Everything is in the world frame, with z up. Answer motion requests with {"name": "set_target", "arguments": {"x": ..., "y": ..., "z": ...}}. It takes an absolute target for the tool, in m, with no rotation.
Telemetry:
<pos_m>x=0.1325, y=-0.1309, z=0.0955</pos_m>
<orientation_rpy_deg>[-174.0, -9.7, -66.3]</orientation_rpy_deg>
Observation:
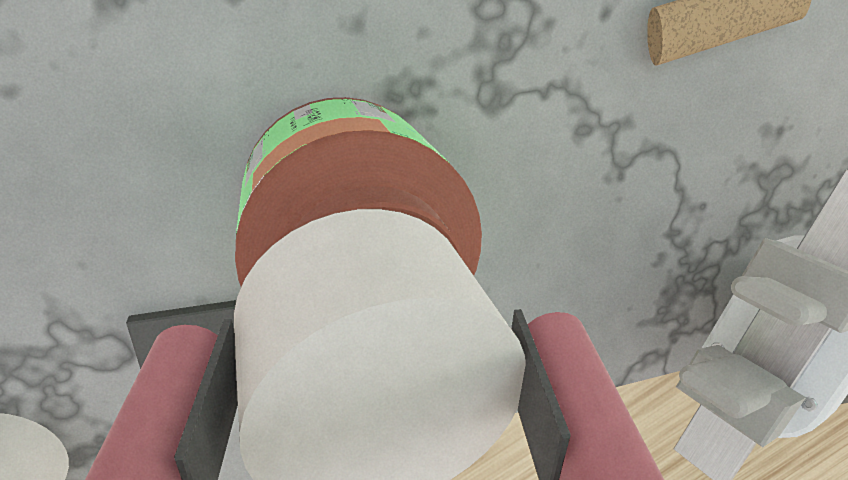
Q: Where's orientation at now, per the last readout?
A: [-174.0, -9.7, -66.3]
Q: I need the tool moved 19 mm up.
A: {"name": "set_target", "arguments": {"x": 0.1325, "y": -0.1309, "z": 0.1145}}
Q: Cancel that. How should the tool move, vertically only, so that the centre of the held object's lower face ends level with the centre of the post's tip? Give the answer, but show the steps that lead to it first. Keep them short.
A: Now at x=0.1325, y=-0.1309, z=0.0955
Move by x=0.0000, y=0.0000, z=-0.0143
x: 0.1325 + 0.0000 = 0.1325
y: -0.1309 + 0.0000 = -0.1309
z: 0.0955 - 0.0143 = 0.0812
So: {"name": "set_target", "arguments": {"x": 0.1325, "y": -0.1309, "z": 0.0812}}
